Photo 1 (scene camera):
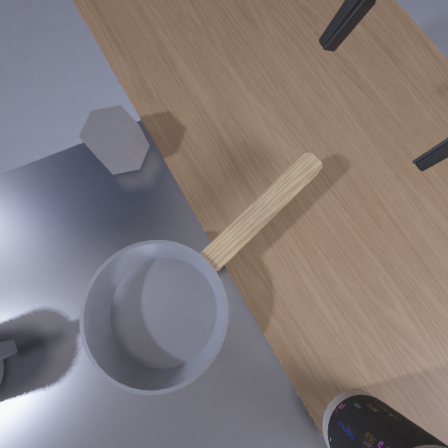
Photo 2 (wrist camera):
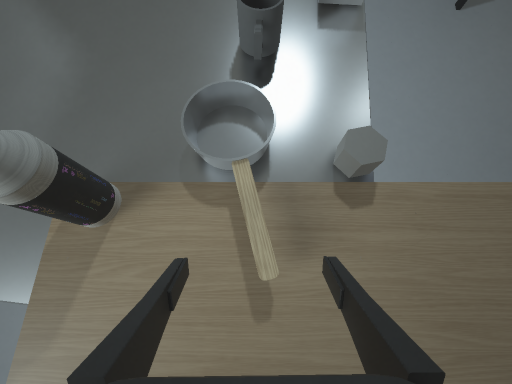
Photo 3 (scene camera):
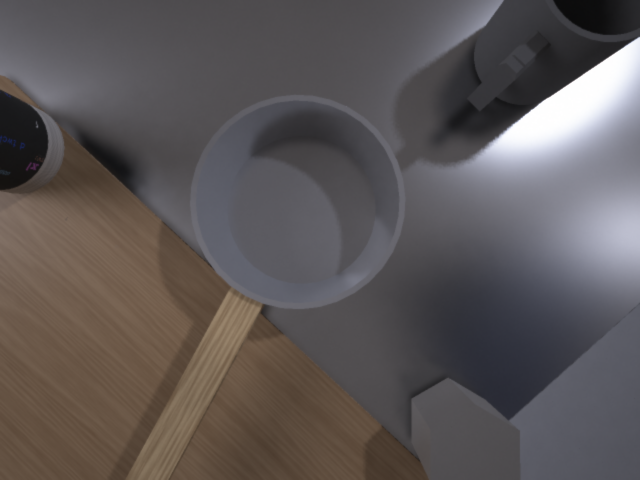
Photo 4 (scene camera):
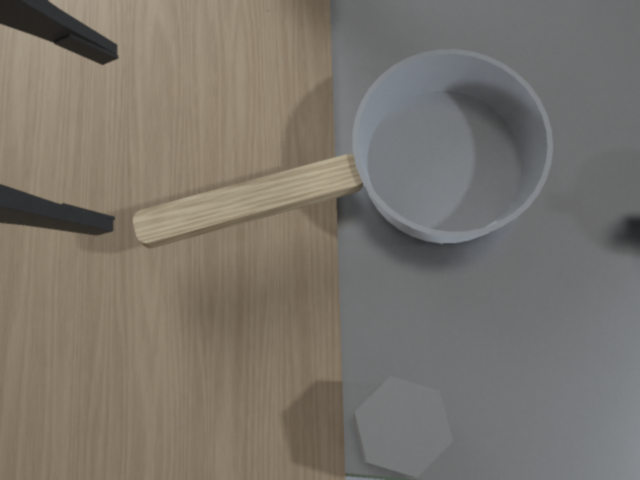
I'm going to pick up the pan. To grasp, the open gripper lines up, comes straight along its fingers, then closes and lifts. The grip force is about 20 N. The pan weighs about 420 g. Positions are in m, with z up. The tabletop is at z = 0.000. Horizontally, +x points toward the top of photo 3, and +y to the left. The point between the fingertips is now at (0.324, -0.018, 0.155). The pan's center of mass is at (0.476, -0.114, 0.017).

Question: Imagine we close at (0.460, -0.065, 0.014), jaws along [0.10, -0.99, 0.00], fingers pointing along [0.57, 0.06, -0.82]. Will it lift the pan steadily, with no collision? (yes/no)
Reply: no
